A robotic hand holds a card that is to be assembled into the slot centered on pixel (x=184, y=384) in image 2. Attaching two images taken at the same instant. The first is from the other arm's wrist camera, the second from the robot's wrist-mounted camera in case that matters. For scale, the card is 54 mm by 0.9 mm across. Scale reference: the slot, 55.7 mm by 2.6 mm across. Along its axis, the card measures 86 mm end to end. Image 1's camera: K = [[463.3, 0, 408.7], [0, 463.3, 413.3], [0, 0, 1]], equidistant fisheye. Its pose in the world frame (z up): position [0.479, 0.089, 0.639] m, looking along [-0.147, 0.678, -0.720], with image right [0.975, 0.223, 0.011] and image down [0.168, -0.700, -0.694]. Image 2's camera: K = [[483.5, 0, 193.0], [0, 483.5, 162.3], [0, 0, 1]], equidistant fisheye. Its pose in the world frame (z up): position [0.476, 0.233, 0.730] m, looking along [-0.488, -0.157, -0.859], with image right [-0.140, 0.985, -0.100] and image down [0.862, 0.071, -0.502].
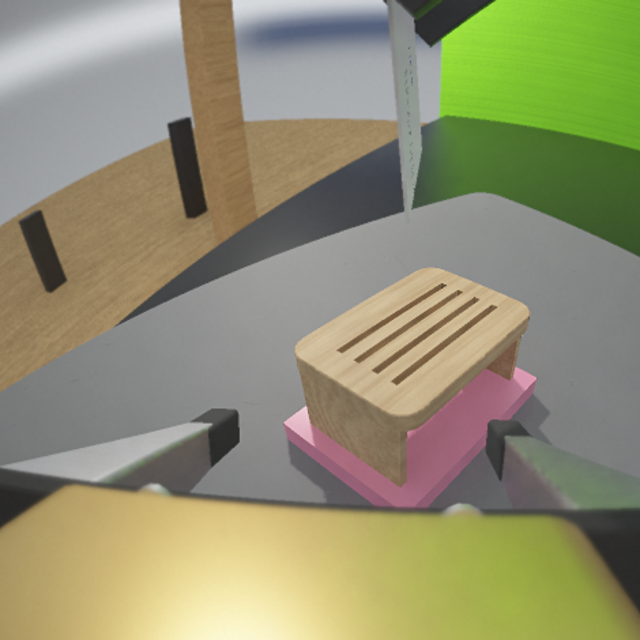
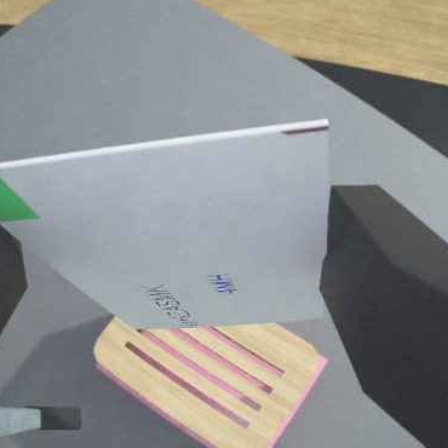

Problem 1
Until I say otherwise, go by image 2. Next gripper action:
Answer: Tilt the card's tail end 7.6 degrees right and 3.6 degrees down in the image, pivoting on its tip. Twist it 34.9 degrees clockwise, as seen from its tail end. Move the card 17.1 mm left and 13.6 mm down in the image. Then push it straight in.
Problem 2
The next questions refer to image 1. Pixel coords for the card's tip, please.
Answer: [415, 180]
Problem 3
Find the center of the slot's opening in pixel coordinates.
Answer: [450, 339]
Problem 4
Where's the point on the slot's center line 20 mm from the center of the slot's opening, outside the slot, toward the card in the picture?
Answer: [454, 286]
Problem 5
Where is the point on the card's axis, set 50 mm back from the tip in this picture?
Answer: [403, 18]
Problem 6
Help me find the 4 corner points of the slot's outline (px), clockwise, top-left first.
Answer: [390, 381], [491, 304], [497, 307], [397, 385]
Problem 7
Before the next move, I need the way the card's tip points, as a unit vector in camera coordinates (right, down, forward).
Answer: [0.06, 0.60, 0.80]
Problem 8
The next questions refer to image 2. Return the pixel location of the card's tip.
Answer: [226, 324]
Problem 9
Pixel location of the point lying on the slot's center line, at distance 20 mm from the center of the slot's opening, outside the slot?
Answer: [177, 380]
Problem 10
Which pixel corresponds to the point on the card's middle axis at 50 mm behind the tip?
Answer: [180, 258]
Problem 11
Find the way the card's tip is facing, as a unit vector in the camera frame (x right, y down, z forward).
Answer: [0.23, 0.54, 0.81]
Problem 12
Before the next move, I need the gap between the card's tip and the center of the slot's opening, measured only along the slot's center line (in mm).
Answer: 47.2 mm
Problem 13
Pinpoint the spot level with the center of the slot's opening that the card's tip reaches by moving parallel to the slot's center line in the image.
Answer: [230, 348]
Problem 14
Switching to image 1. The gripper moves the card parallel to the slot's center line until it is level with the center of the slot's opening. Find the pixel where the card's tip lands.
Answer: [412, 308]
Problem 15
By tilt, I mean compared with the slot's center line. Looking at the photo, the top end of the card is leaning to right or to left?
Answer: left
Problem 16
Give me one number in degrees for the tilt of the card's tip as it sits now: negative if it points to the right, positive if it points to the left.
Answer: -3.7°
